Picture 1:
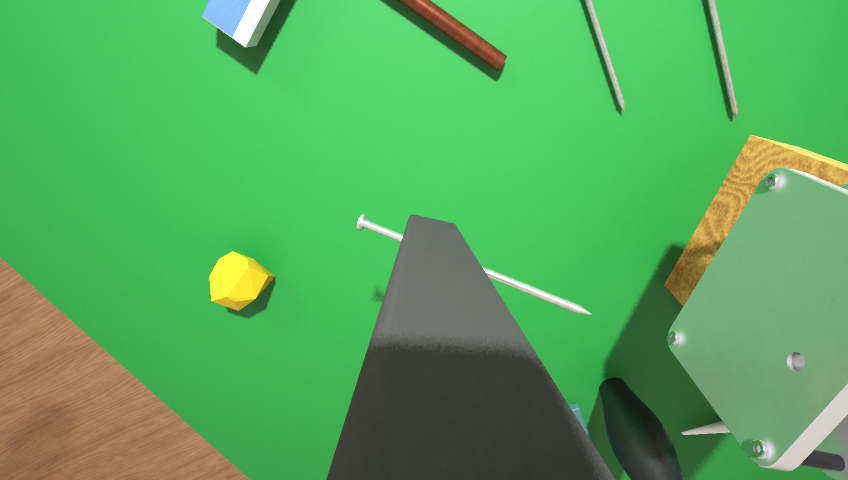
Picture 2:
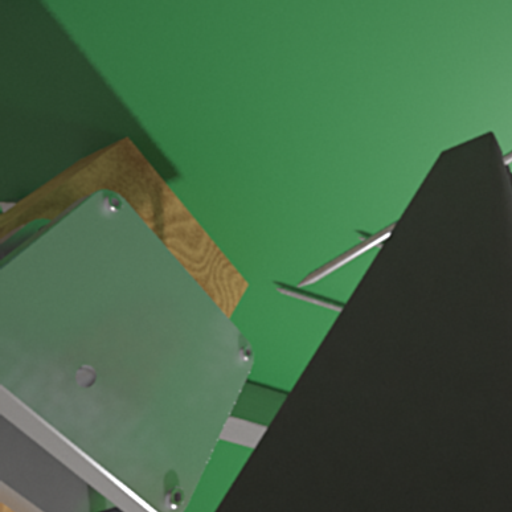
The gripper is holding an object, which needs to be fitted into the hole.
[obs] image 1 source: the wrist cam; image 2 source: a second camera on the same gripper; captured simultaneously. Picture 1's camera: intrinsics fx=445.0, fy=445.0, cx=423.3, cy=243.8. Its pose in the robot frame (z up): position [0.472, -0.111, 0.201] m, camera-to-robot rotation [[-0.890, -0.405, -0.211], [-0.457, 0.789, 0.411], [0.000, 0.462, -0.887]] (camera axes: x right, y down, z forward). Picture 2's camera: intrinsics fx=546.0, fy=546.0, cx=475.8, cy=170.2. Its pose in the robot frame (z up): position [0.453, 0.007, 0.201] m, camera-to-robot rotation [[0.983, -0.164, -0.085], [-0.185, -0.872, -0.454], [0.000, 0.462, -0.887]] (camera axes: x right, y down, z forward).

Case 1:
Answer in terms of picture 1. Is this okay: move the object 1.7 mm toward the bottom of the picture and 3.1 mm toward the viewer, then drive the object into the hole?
No. Tilt the object's tail end 11° toward the bottom of the picture and 19° toward the viewer, pivoting on its leading end. Then make that move, and push it straight in.
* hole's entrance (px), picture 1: (795, 361)
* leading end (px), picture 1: (591, 314)
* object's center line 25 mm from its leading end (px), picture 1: (505, 279)
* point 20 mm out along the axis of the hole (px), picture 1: (732, 348)
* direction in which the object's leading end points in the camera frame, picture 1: [0.90, 0.36, -0.23]
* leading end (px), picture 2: (297, 286)
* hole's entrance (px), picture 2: (86, 376)
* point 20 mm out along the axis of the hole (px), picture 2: (150, 351)
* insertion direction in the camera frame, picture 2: [-0.91, 0.37, 0.19]
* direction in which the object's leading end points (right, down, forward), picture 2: [-0.85, 0.51, -0.15]
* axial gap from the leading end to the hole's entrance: 60.7 mm
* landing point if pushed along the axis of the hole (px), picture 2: (94, 364)
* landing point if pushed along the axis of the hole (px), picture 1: (786, 353)

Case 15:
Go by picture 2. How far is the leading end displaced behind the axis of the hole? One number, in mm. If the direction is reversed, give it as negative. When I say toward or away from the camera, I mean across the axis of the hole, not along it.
2.9

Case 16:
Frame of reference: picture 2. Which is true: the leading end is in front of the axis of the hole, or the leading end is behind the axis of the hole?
behind

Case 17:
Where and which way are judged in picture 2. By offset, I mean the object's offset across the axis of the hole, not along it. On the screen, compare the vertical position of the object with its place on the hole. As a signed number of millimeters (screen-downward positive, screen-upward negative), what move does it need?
+1.9 mm

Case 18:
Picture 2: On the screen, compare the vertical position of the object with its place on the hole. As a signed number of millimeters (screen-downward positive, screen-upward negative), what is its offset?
-1.9 mm
